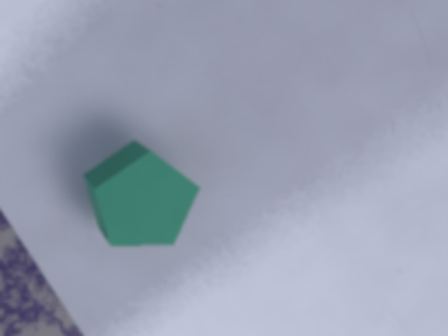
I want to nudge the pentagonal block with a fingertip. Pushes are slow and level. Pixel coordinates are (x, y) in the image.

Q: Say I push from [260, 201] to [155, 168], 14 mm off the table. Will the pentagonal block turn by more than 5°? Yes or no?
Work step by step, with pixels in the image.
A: In the image, it goes mostly left.
The center of mass is at [137, 196].
The push's line passes above the center of mass.
Pushing left, above the center of mass, turns it counterclockwise.
Answer: Yes
